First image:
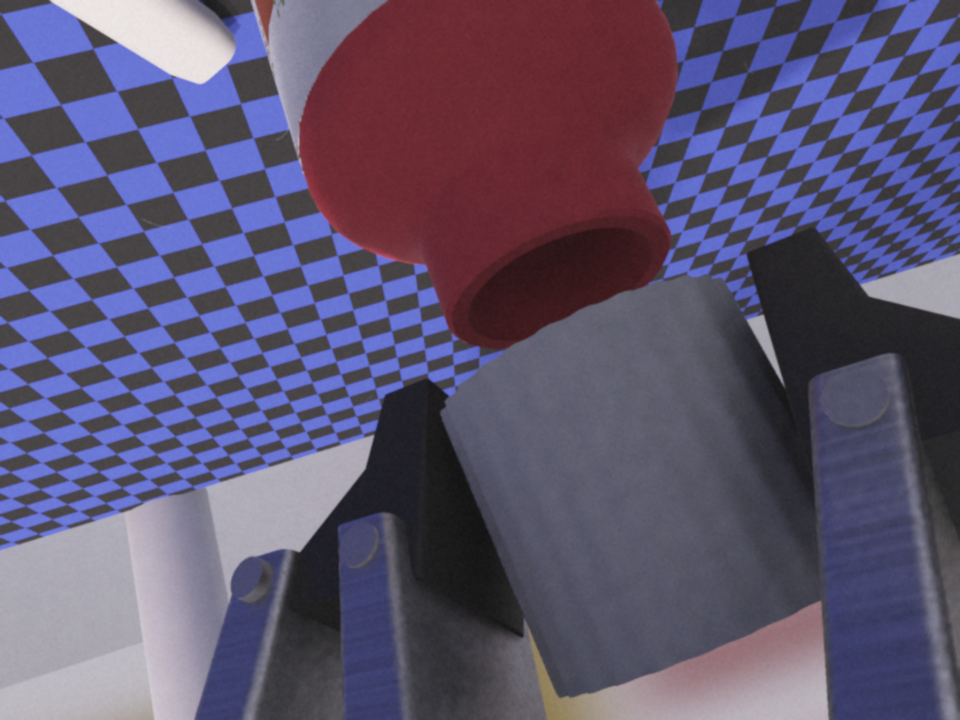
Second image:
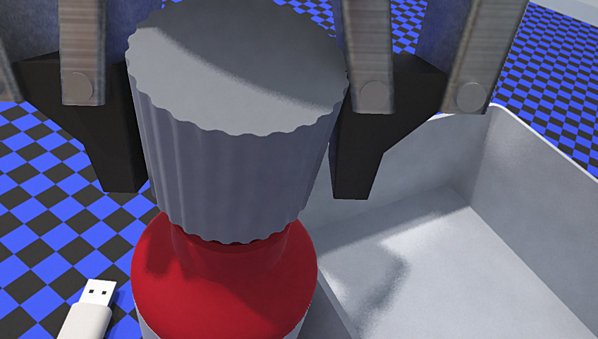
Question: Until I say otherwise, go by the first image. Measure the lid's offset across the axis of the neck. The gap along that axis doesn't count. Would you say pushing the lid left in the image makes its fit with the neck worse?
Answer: Yes

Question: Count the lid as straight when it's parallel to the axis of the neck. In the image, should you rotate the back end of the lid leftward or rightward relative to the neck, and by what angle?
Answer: Leftward, 2.6°

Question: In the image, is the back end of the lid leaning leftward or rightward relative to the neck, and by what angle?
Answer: Rightward, 2.6°

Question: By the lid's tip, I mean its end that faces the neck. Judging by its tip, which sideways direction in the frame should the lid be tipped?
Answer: Right

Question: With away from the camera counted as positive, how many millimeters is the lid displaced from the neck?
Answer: -0.8 mm

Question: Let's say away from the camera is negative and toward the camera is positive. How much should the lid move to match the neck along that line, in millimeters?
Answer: -0.8 mm

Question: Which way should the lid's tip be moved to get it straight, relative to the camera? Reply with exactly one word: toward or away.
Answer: away

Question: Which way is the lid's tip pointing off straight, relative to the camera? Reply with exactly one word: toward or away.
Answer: toward
